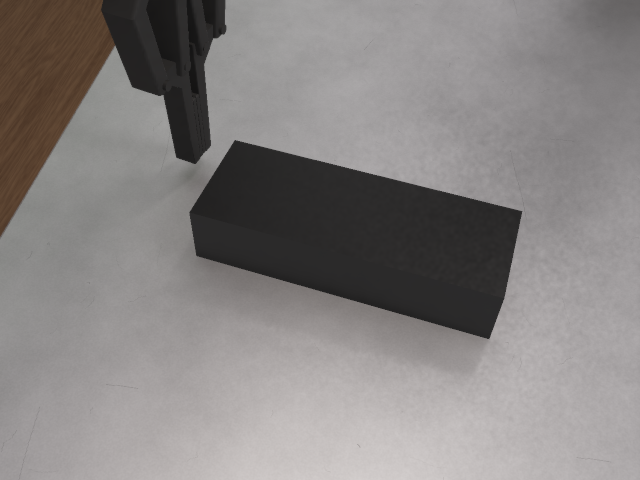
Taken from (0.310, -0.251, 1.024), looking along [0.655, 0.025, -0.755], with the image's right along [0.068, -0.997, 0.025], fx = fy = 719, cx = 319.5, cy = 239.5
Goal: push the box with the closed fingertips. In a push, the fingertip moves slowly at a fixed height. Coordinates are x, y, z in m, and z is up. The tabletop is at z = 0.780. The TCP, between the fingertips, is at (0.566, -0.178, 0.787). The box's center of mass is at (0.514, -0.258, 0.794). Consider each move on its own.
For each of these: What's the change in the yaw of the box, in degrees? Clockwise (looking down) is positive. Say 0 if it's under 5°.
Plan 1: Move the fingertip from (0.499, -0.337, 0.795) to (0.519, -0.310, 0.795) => -7
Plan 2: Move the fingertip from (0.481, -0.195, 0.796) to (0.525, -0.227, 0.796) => 24
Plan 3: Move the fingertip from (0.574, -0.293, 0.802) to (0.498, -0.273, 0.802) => 32
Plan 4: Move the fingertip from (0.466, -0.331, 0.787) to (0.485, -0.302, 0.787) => 0
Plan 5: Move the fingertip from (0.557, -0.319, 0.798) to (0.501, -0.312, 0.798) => 21
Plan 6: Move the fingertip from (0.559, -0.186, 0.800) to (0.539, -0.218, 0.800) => 0
